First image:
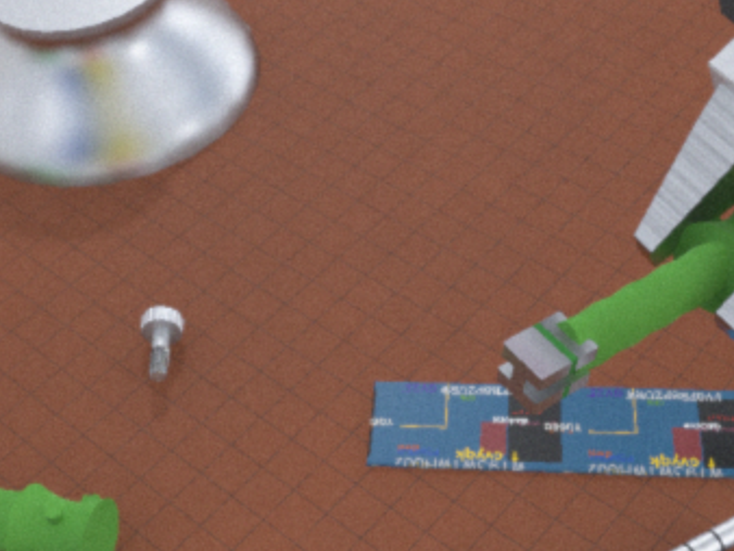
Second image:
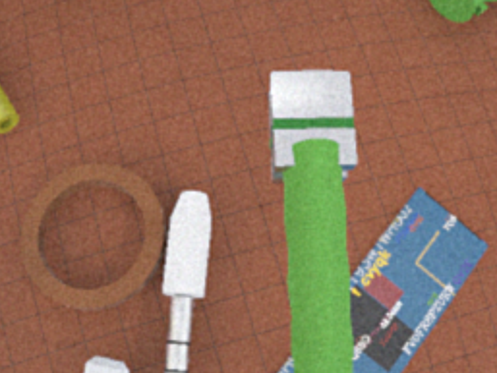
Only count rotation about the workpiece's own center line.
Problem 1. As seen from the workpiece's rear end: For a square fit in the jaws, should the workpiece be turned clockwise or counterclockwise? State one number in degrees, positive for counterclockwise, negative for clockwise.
+5
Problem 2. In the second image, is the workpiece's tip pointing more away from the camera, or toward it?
Away
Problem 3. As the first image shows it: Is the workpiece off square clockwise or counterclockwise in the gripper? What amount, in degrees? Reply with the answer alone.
5° counterclockwise
